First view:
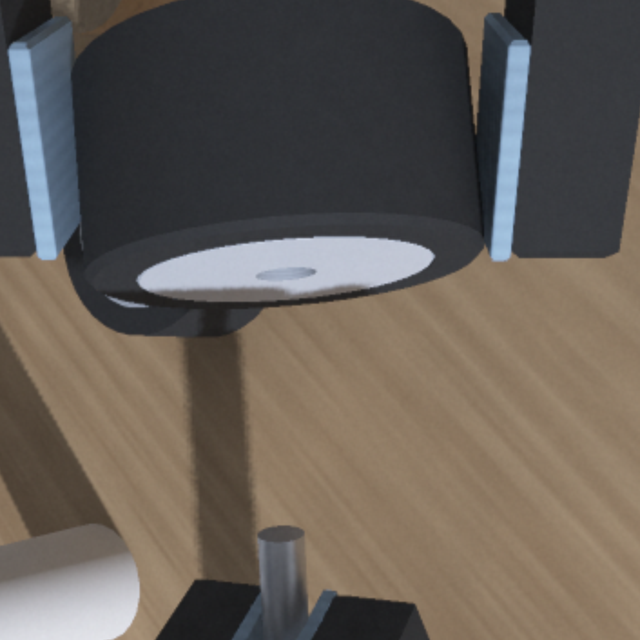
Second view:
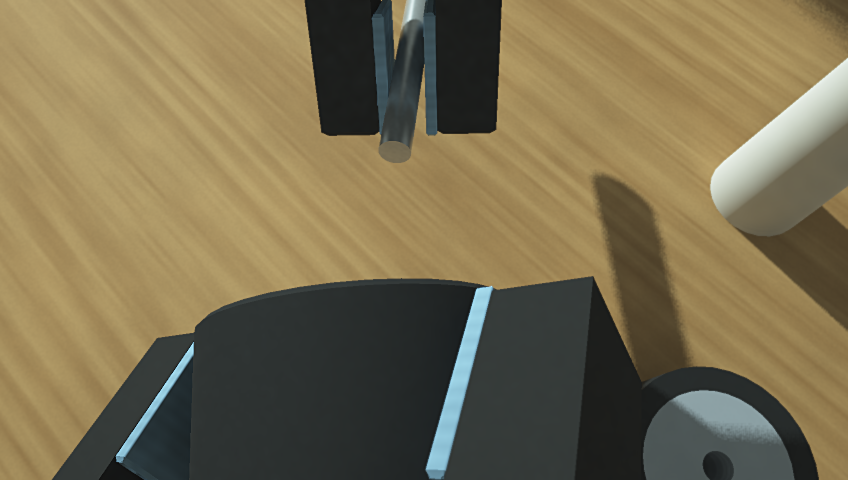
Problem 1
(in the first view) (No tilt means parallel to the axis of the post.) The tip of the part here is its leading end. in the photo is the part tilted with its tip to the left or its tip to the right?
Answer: right
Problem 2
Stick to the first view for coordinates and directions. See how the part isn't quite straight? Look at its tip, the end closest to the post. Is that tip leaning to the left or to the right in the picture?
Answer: Right
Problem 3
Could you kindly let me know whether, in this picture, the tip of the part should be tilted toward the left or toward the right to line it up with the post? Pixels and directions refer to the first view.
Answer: The tip should be tilted toward the left.
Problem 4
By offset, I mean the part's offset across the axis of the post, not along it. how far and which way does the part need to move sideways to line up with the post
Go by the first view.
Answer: 2.0 mm left
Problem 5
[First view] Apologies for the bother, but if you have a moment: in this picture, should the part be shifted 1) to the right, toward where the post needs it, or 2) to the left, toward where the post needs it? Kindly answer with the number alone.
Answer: 2
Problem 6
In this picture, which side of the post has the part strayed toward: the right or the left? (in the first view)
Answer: It has strayed toward the right.
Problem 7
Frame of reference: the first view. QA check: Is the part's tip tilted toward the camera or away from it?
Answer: The tip is tilted 17.4° toward the camera.
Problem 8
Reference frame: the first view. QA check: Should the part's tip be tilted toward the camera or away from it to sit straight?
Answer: The tip should be tilted 17.4° away from the camera.
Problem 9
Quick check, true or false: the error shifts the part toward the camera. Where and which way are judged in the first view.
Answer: False
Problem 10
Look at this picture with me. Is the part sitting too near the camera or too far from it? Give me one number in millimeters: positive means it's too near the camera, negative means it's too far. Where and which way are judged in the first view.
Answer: -0.9 mm
